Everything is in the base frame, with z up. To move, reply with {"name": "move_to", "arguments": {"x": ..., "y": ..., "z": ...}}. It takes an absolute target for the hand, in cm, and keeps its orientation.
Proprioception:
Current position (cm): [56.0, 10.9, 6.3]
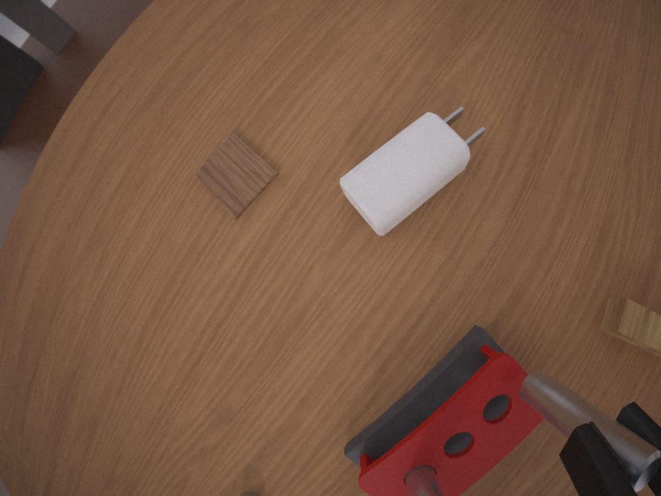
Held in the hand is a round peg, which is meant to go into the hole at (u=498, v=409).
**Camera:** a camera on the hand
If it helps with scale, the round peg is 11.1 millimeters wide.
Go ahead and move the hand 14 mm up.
{"name": "move_to", "arguments": {"x": 56.0, "y": 10.9, "z": 7.7}}
